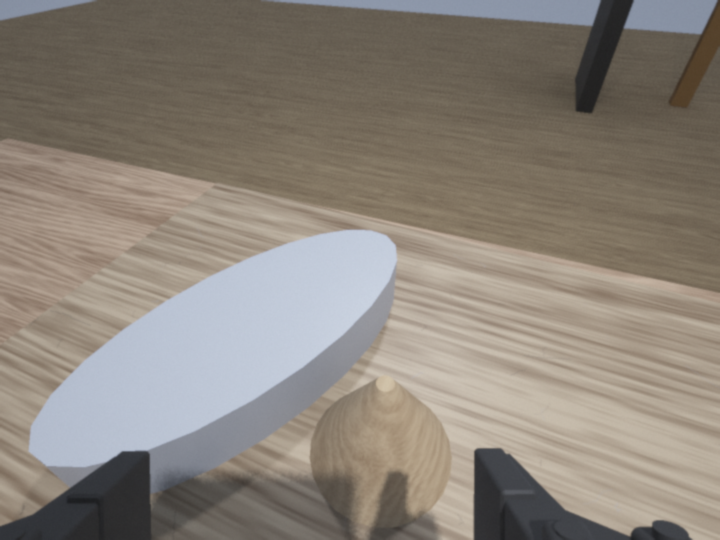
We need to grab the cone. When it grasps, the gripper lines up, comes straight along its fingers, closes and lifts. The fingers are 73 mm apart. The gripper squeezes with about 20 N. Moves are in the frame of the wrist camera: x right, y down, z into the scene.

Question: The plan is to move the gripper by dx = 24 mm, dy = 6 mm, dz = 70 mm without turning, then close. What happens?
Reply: The fingers miss it, and close on air.
